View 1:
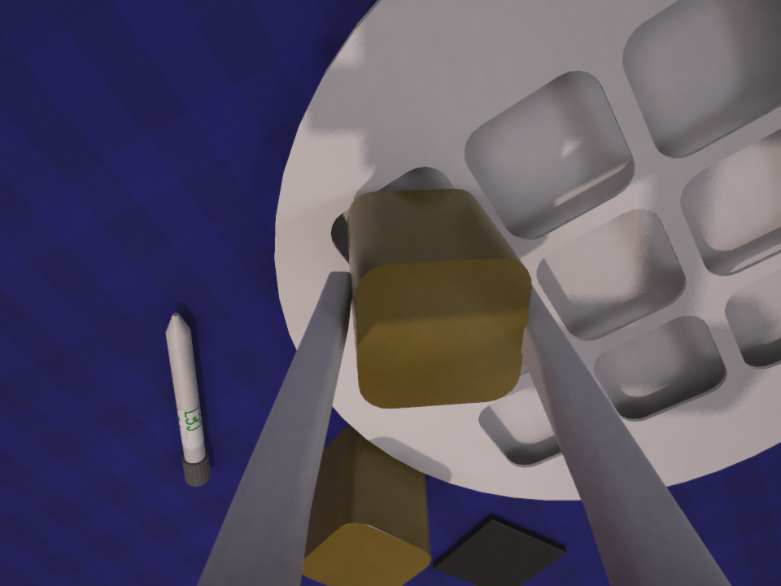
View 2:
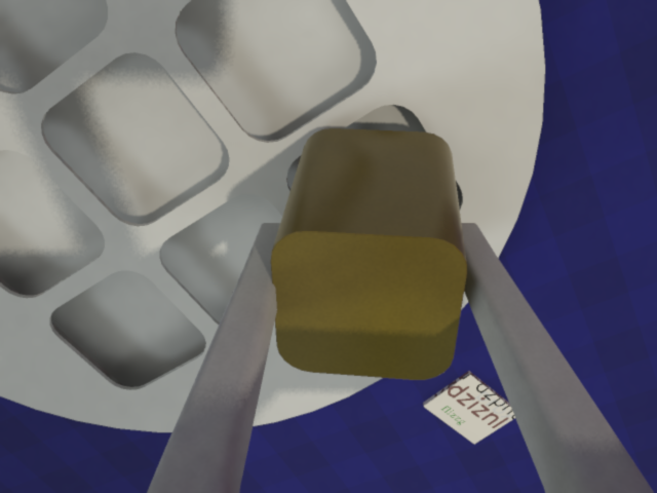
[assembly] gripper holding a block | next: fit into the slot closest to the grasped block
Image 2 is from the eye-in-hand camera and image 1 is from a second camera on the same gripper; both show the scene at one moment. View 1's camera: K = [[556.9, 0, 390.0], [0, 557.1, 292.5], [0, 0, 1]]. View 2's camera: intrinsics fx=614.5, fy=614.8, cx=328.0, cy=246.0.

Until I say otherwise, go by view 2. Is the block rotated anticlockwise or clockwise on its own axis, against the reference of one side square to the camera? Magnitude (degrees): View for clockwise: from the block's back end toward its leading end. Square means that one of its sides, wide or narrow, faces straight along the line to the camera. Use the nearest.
2° anticlockwise
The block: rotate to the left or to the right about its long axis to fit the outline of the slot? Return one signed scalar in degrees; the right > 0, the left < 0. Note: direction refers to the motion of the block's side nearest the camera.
-34
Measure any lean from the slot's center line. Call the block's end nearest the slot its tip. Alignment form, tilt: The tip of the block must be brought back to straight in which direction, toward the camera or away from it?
The tip must be brought back 3° away from the camera.
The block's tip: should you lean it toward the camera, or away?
away
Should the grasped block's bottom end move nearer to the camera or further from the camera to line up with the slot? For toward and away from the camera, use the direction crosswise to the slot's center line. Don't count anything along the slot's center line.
Further
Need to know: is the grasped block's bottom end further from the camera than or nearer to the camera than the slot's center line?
Nearer
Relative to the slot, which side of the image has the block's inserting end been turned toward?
Right
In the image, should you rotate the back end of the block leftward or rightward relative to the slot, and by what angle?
Rightward, 6°
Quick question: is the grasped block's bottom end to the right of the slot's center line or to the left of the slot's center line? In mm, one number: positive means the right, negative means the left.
-0.4
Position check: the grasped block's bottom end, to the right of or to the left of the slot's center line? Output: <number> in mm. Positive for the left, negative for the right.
0.4
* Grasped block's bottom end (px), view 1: (413, 252)
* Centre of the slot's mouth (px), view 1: (411, 244)
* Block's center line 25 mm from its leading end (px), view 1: (425, 288)
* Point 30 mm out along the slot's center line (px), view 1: (415, 292)
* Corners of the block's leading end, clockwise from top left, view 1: (346, 192), (481, 187), (472, 304), (351, 311)
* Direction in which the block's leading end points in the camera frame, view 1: [-0.10, -0.48, 0.87]
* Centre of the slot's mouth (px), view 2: (375, 190)
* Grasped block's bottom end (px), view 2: (375, 196)
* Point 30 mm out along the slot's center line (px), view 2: (382, 242)
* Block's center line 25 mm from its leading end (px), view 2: (371, 245)
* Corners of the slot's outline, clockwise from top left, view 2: (274, 171), (402, 91), (473, 209), (353, 274)
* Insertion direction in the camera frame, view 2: [0.01, -0.52, 0.85]
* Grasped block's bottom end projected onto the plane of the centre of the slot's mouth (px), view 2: (374, 189)
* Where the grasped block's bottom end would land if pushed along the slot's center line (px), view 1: (412, 245)
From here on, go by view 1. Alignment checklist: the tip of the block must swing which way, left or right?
right
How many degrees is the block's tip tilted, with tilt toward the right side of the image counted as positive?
-6°
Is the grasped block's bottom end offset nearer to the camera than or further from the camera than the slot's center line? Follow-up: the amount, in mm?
0.6 mm further
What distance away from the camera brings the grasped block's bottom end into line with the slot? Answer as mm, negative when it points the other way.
-0.6
